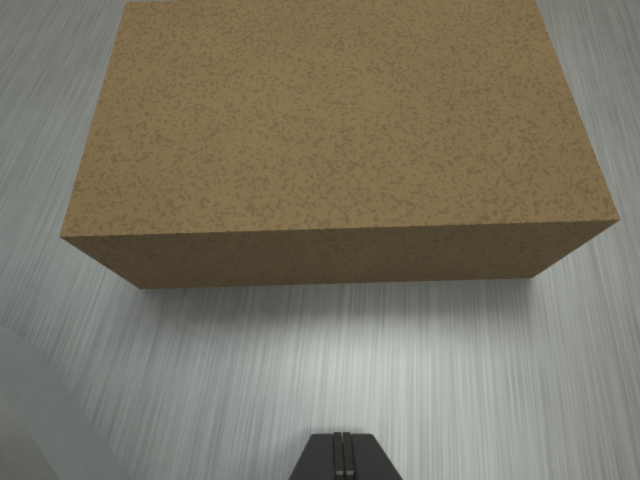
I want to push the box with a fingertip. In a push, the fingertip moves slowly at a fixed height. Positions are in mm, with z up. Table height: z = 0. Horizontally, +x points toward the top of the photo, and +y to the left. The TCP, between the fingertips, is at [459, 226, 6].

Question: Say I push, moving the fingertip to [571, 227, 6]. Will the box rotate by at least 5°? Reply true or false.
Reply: false
